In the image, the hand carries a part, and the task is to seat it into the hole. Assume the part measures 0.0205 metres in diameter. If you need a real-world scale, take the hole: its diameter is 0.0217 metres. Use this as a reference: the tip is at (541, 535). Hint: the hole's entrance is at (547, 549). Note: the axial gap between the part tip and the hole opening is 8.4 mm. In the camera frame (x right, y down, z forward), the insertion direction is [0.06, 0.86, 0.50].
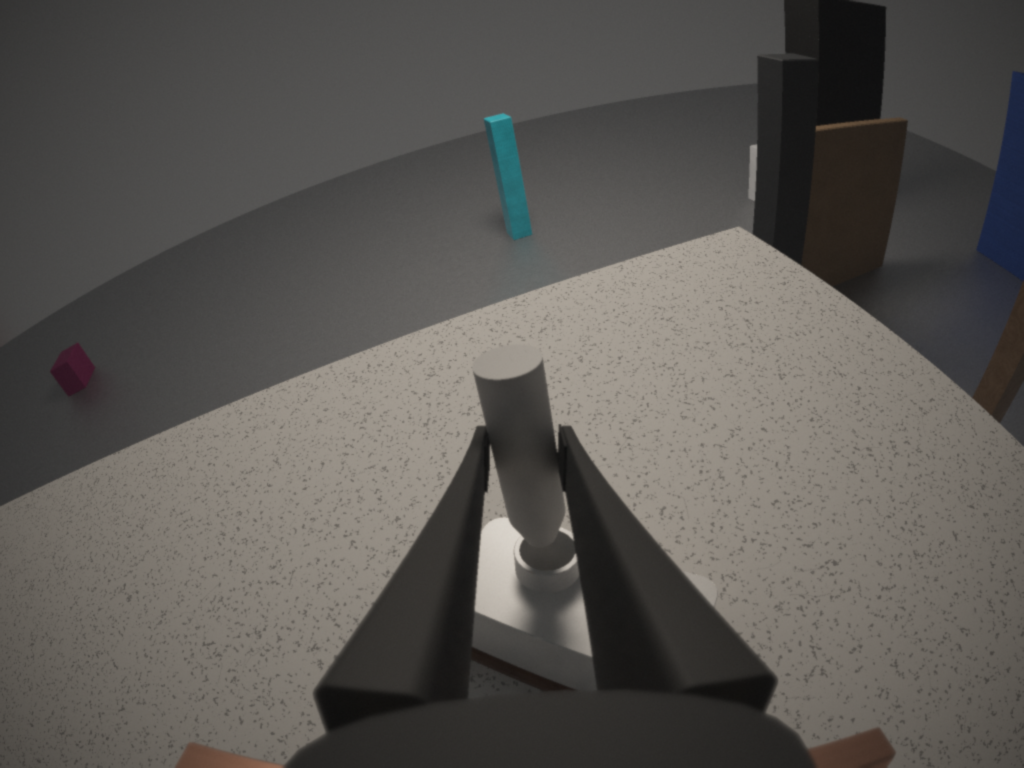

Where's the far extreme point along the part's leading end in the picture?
(540, 525)

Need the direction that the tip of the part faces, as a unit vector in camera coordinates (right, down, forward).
[0.17, 0.85, 0.50]

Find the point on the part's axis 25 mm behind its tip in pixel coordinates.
(531, 486)

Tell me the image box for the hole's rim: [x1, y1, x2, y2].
[519, 528, 575, 570]

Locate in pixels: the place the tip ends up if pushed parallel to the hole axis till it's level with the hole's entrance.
(541, 550)

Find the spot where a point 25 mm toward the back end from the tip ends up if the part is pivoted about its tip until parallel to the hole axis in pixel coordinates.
(539, 485)

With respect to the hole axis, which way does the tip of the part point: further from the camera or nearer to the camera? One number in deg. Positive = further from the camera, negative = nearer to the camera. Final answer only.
0

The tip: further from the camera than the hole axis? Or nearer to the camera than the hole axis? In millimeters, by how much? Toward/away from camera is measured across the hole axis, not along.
0.8 mm nearer

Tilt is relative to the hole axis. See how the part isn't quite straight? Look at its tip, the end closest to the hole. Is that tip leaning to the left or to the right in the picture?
Right

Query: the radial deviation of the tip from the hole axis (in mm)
2.3
